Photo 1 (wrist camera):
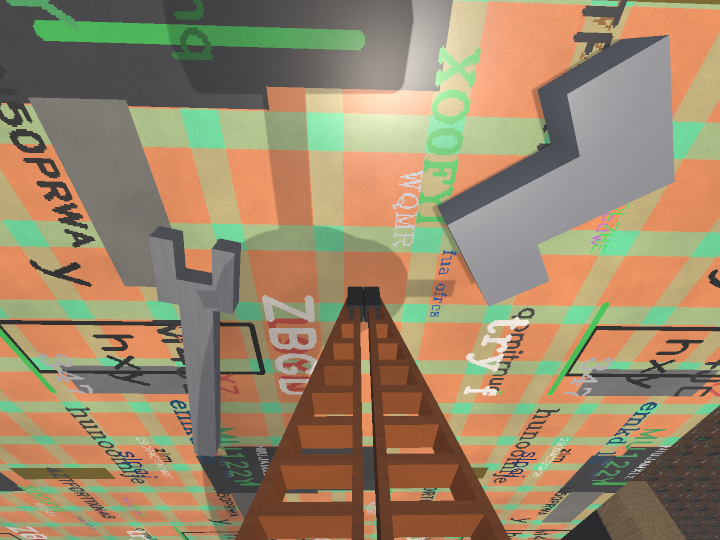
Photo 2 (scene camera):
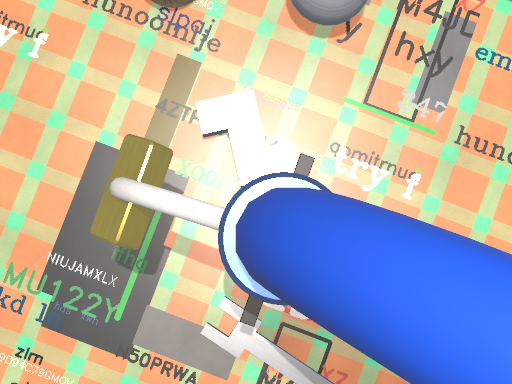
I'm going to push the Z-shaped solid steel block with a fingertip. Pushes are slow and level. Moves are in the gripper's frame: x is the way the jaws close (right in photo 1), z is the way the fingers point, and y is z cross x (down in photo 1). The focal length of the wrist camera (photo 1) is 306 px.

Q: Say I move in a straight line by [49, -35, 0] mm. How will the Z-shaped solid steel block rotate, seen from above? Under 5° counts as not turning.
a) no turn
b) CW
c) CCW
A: a

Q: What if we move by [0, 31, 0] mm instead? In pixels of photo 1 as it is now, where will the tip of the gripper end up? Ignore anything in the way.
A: [362, 339]

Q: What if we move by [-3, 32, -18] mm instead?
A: [357, 368]

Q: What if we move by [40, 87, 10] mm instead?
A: [421, 387]

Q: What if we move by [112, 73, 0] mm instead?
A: [543, 387]

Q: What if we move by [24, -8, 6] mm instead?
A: [413, 273]

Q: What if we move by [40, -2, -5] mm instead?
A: [451, 297]
